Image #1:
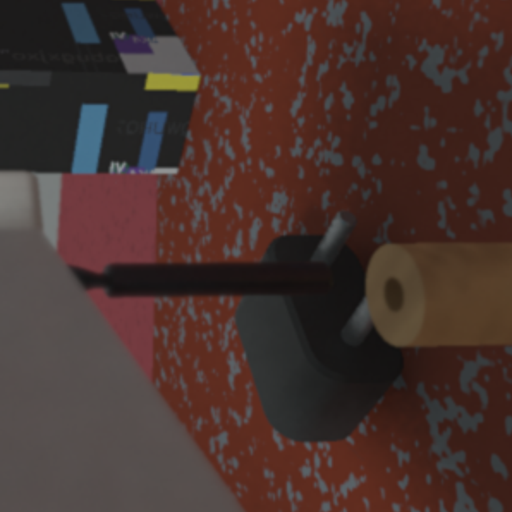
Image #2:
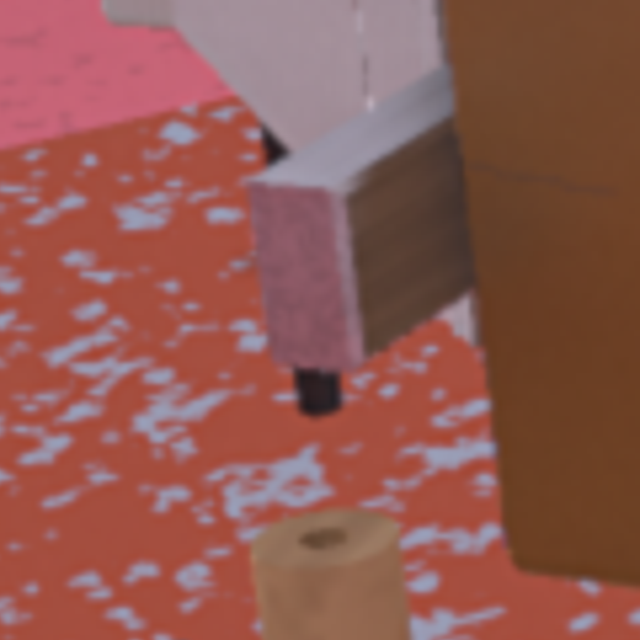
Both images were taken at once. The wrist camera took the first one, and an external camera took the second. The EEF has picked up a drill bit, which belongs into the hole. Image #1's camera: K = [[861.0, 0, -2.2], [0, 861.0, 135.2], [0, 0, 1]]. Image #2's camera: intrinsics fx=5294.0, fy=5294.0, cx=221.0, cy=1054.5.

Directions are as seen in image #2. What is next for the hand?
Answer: Move the drill bit 0.9 mm to the left and 2.4 mm toward the viewer. Then slide it straight in.
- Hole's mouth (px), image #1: (393, 294)
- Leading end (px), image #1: (325, 278)
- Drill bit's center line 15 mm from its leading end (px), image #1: (174, 279)
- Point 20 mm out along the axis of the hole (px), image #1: (198, 297)
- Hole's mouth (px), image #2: (324, 538)
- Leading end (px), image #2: (321, 410)
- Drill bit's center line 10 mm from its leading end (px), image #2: (302, 266)
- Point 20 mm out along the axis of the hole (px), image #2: (286, 251)
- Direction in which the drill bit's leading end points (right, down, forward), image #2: [0.13, 0.88, 0.46]
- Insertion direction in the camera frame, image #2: [0.13, 0.88, 0.46]
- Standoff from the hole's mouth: 8.0 mm
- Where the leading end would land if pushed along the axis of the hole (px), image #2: (336, 523)
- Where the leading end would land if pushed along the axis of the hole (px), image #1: (403, 277)

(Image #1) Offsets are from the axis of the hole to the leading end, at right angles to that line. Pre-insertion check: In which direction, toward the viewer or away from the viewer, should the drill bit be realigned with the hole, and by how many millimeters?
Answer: Away from the viewer, 2.0 mm
